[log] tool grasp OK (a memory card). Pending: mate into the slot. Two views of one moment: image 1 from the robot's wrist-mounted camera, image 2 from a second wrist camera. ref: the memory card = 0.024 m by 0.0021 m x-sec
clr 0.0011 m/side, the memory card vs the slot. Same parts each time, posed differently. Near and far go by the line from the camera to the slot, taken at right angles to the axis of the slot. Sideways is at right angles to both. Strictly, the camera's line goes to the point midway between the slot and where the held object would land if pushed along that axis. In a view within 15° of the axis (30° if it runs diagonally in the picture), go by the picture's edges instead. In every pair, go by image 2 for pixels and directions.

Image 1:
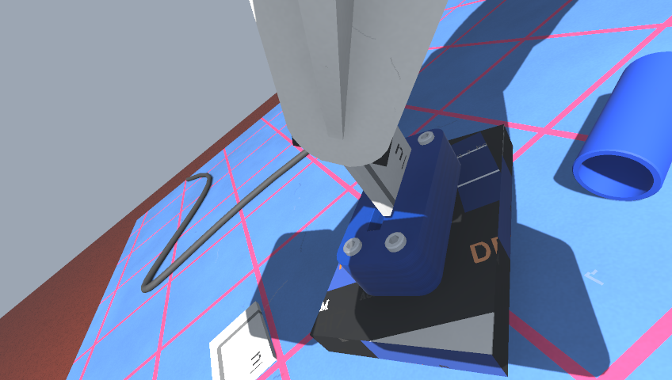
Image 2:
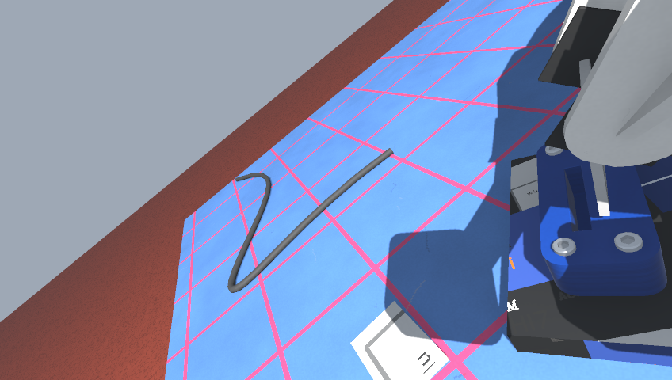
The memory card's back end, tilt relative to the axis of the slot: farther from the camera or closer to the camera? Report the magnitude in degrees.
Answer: 6.5° closer

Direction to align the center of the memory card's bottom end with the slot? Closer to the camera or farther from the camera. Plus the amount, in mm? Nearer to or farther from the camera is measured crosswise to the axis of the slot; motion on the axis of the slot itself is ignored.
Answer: 0.2 mm farther

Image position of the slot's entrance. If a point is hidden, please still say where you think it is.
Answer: (576, 195)

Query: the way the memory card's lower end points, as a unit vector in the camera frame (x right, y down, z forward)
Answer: [0.55, 0.63, 0.55]

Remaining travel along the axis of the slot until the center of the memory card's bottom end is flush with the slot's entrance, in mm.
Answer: 3.9 mm

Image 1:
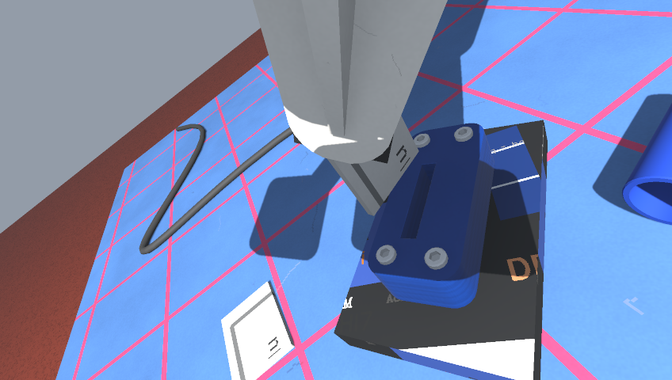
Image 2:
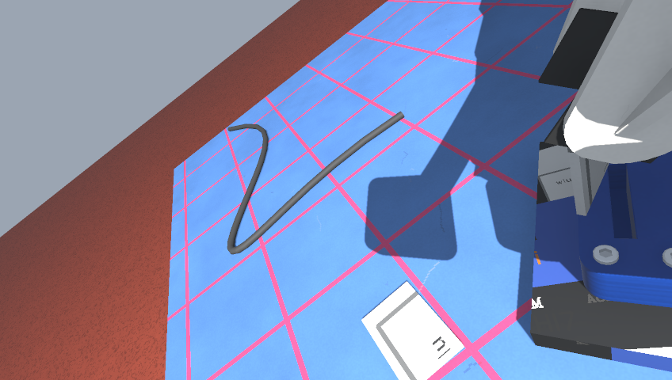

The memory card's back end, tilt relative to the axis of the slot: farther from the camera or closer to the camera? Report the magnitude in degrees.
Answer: 0.0°

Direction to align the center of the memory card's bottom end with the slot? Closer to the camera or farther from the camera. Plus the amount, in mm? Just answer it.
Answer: 0.9 mm closer

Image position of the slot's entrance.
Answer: (620, 198)

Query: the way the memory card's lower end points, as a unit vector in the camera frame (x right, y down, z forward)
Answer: [0.51, 0.64, 0.58]

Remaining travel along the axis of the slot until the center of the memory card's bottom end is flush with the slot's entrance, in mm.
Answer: 6.2 mm

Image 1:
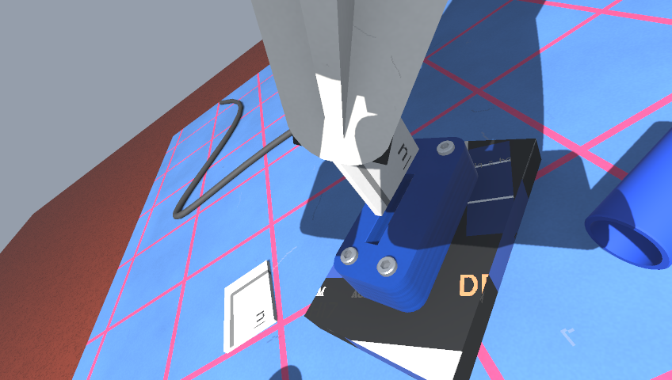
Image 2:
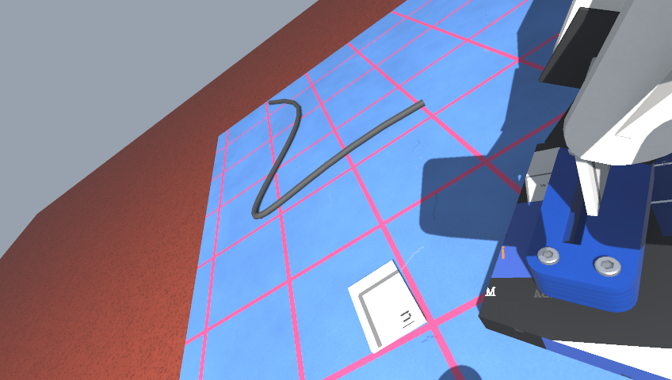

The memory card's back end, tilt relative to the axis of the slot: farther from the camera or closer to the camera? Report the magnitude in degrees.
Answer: 0.6° closer

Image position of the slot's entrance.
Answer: (579, 206)

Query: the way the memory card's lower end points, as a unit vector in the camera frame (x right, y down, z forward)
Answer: [0.55, 0.63, 0.55]

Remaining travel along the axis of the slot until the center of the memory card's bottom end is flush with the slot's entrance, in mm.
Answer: 8.1 mm

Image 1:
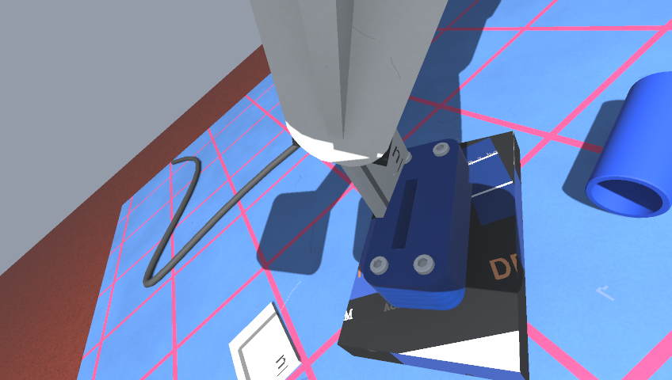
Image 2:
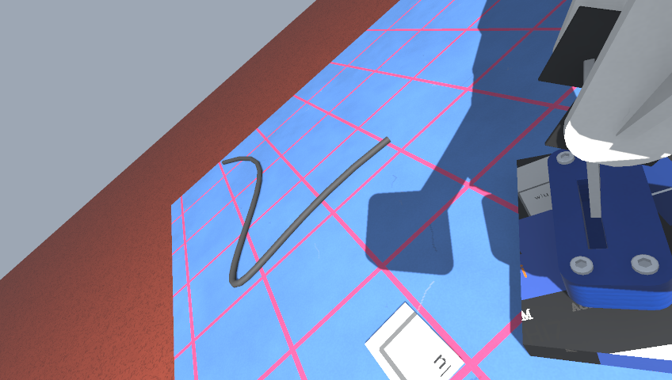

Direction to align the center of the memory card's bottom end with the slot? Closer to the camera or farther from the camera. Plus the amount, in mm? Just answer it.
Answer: 0.1 mm farther

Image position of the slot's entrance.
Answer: (590, 210)

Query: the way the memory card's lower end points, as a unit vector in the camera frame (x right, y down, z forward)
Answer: [0.49, 0.65, 0.57]

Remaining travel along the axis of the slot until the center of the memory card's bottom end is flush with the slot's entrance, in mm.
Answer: 12.5 mm
